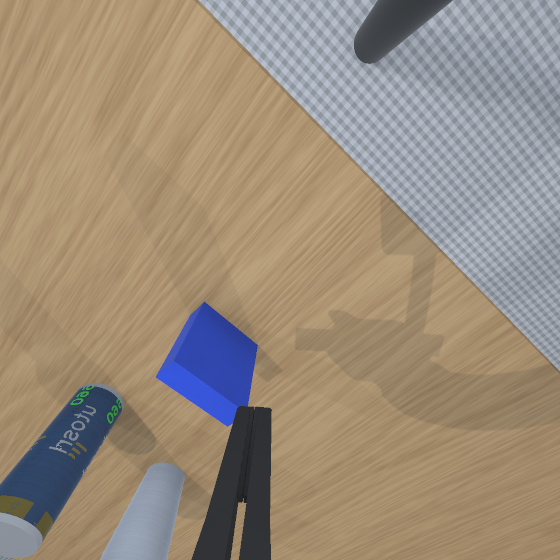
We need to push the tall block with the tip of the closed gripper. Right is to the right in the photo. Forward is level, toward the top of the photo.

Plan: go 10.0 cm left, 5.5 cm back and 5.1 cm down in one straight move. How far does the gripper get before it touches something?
All the way
